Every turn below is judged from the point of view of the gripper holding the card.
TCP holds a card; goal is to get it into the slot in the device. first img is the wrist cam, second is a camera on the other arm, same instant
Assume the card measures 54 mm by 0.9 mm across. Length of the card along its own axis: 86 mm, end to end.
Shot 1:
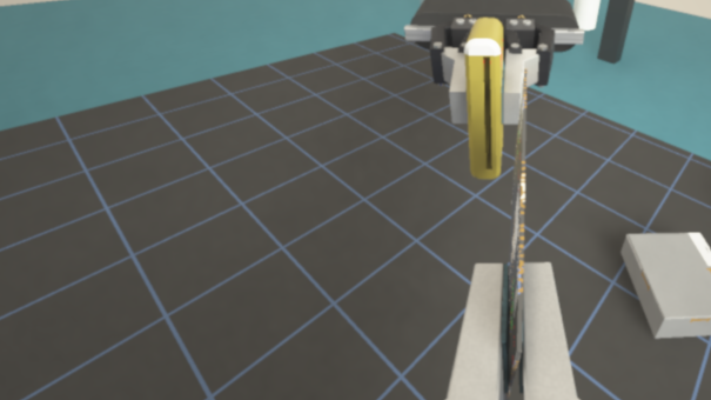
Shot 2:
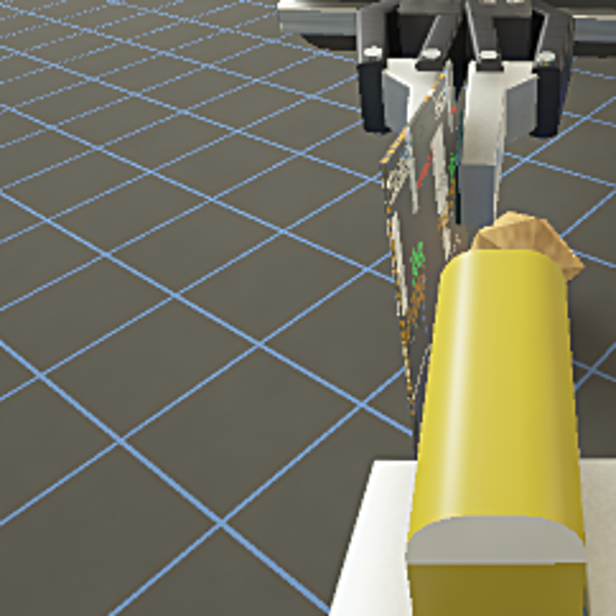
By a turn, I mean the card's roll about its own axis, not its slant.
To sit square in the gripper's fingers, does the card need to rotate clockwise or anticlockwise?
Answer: Anticlockwise
